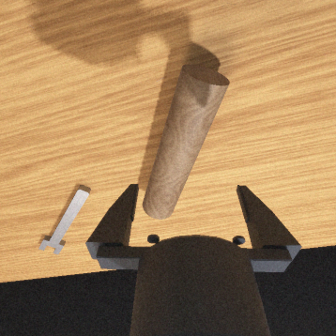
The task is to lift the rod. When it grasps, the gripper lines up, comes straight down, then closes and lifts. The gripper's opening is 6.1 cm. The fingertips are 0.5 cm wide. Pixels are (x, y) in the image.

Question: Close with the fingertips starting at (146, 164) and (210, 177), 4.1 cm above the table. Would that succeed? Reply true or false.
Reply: false
